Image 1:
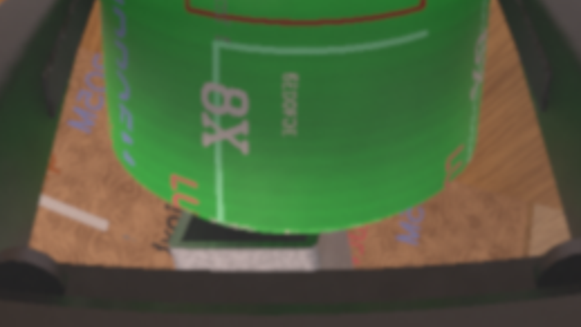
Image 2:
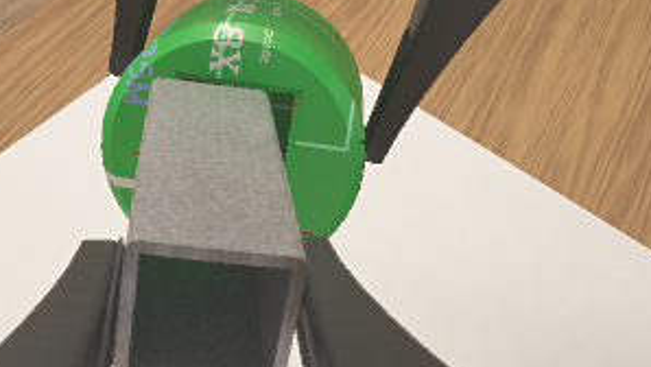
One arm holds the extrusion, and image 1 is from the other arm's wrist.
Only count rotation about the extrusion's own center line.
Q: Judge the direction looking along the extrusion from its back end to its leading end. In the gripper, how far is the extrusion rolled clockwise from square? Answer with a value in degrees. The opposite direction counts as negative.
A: +8

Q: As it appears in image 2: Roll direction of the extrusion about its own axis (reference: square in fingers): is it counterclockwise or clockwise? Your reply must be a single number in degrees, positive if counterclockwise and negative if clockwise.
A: -8

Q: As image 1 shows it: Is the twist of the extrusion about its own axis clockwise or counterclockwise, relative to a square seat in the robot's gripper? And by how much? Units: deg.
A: counterclockwise, 8 degrees
